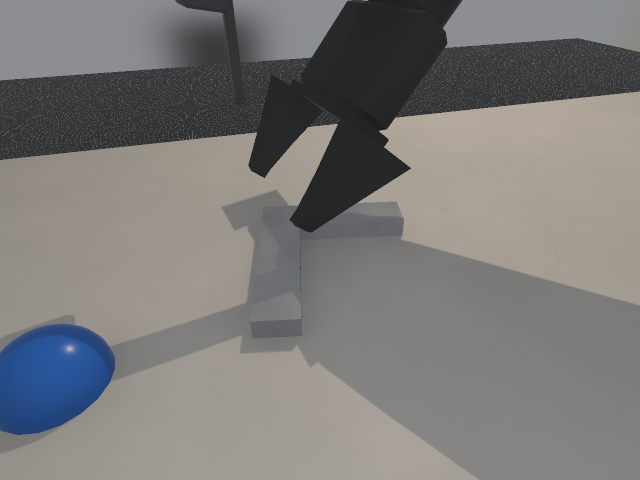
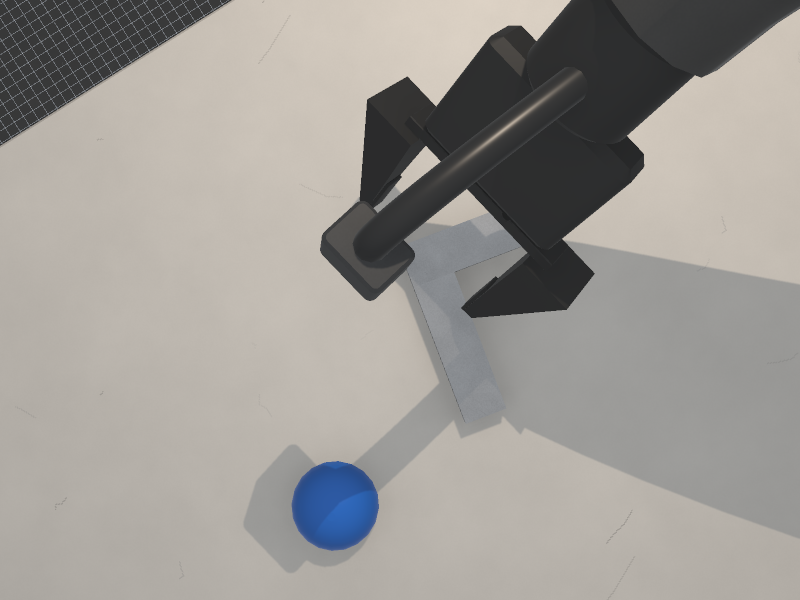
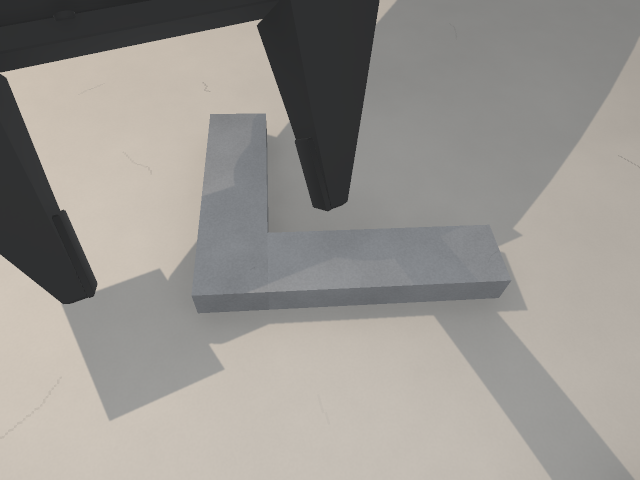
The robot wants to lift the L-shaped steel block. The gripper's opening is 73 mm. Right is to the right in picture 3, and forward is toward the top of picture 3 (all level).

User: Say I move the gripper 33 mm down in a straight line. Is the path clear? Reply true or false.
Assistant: false
